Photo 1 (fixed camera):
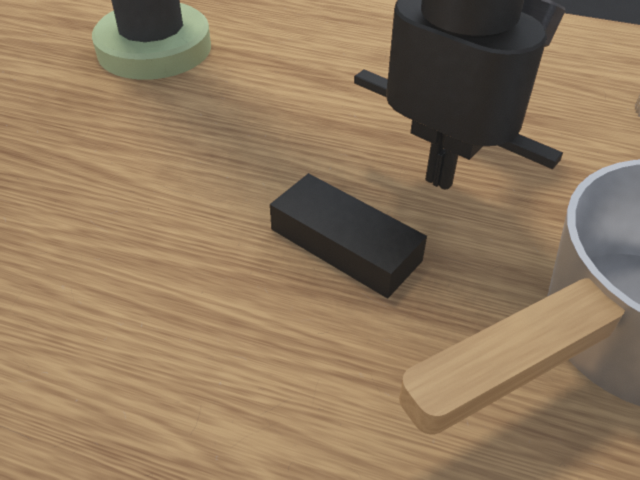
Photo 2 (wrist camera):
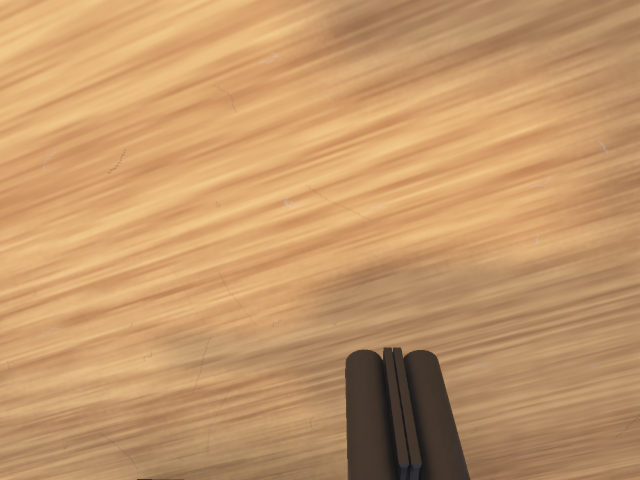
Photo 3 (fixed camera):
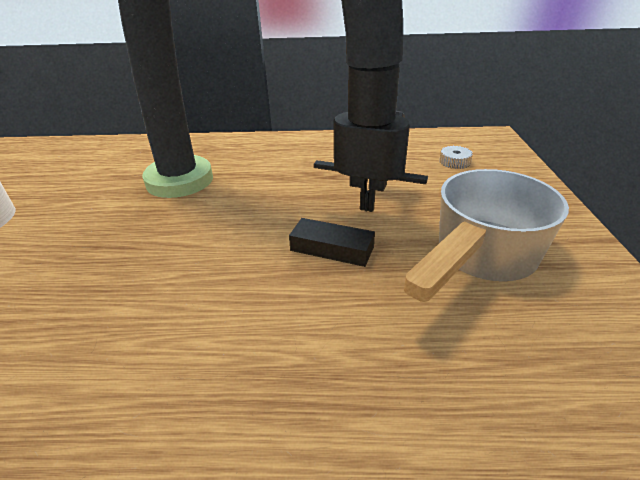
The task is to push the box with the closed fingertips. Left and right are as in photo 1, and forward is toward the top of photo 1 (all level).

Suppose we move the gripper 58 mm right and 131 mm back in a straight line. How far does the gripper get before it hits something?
About 19 mm
